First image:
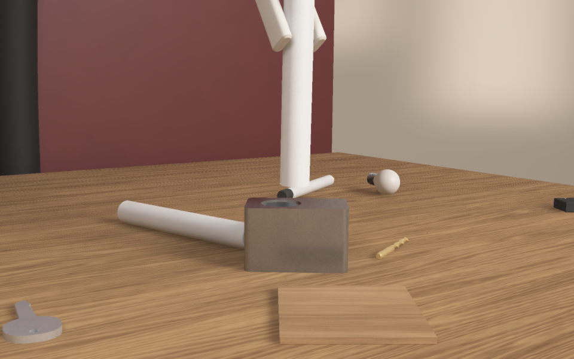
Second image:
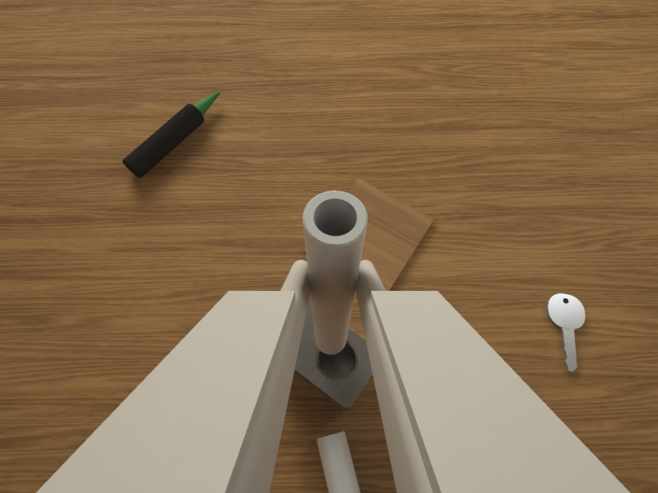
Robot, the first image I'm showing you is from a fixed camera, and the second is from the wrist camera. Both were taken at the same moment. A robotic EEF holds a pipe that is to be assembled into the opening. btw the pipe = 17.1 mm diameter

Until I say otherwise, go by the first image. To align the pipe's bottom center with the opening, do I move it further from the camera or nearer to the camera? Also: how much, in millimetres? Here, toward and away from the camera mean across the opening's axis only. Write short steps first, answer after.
Bottom at [294, 184], opening at [281, 203]
Gap along the axis ≈ 12.0 mm
Pushed straight in, it lands at [294, 204]
Its miss has a component of 1.6 px nearer to the camera
Scale that way ≈ 0.3 px/mm
Offset = 1.6 / 0.3 = 5.3 mm
Final answer: further, 5.3 mm
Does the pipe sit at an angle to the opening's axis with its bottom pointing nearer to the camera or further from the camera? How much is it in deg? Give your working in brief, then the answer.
If it were straight, the pipe would be seen about 81° from end-on
It's seen about 79° from end-on
Its back end leans 81 - 79 = 2° nearer to the camera, so its bottom points further from the camera
Final answer: further, 2 degrees
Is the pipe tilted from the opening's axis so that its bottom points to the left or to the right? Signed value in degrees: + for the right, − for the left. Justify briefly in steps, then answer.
Bottom at [294, 184]
50 mm back along its center line: [296, 98]
If it were straight, that would be at [295, 97]
The difference has a component of 1.2 px to the right
At about 1.76 px/mm, that's 1.2 / 1.76 = 0.7 mm
Its back end leans asin(0.7 / 50) = 1° that way, so its bottom points to the left
Final answer: -1
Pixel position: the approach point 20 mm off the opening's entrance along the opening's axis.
[281, 169]
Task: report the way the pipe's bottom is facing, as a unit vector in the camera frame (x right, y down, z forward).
[-0.02, 0.98, 0.19]
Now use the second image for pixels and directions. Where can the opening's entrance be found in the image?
[337, 358]
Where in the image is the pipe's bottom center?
[330, 338]
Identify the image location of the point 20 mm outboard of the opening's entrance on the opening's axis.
[337, 352]
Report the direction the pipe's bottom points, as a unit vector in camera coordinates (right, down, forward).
[-0.01, 0.45, 0.89]
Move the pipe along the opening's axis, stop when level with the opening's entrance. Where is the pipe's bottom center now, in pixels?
[331, 343]
